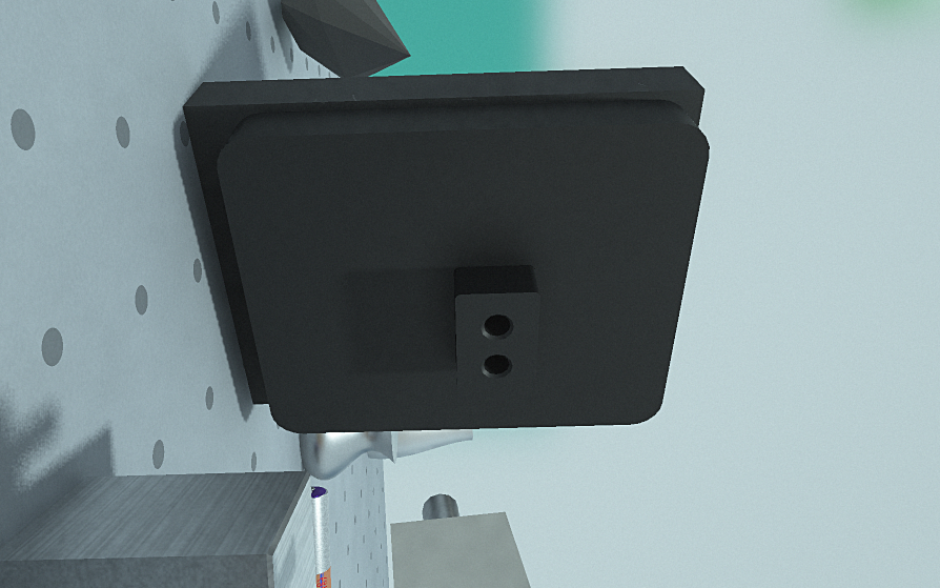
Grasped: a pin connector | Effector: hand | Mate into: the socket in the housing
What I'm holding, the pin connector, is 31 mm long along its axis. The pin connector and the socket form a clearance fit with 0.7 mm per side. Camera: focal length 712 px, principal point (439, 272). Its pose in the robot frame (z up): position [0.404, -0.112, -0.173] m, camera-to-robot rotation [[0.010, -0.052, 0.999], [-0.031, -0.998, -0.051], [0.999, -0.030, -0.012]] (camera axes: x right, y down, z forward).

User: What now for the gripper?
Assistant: Tilt the pin connector's tail end 7° left and 19° away from the camera, pivoting on its tip. Shift the pin connector 12 mm right and 27 mm away from the camera. Then guide it straight in.
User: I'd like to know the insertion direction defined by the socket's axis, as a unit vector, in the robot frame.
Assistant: [0.86, 0.50, 0.00]
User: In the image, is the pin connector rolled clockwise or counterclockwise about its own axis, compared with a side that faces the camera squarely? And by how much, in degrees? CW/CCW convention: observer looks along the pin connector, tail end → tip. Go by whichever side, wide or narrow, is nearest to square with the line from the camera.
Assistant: 6° clockwise
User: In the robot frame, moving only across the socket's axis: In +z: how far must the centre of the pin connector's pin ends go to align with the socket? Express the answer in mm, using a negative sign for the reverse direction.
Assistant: 13
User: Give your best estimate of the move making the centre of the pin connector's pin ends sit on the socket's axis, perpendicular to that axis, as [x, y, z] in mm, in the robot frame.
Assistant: [13.1, -22.5, 13.0]
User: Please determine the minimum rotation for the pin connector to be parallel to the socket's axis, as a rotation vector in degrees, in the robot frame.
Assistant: [3, -5, 19]
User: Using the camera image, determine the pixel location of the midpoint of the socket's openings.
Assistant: (497, 347)
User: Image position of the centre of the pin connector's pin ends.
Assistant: (442, 550)
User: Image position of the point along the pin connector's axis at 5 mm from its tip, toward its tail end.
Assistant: (446, 574)
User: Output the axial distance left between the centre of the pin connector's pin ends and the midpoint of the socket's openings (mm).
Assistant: 74
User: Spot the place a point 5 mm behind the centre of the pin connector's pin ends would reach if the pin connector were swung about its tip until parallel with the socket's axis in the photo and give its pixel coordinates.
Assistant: (443, 584)
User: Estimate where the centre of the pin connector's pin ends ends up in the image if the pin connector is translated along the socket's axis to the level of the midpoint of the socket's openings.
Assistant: (439, 256)
